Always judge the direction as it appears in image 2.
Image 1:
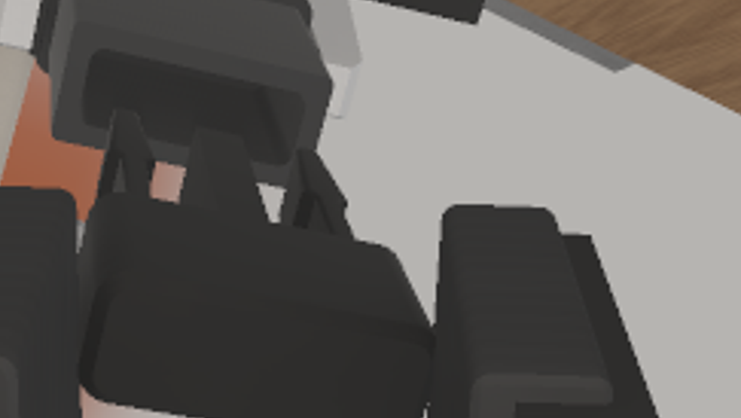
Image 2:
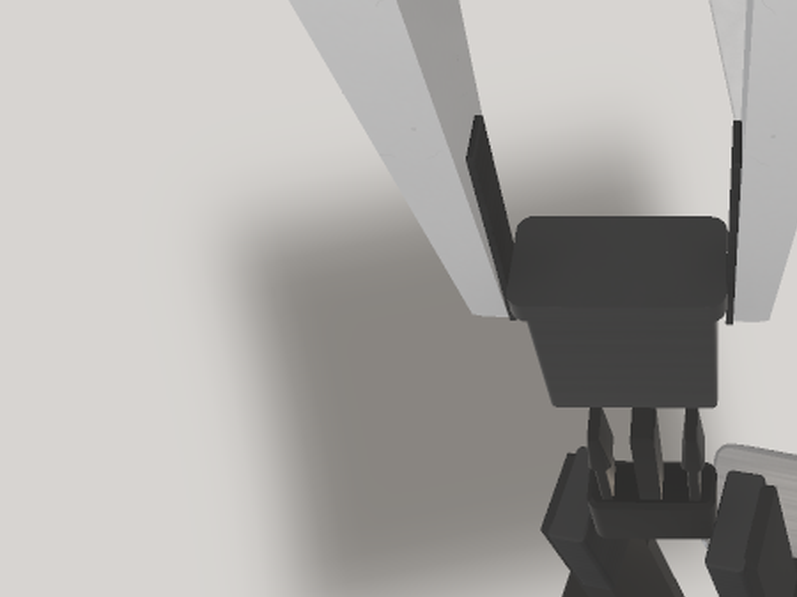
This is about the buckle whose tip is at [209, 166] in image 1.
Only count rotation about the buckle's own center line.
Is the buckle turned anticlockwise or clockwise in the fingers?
anticlockwise

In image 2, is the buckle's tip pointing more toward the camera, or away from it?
toward
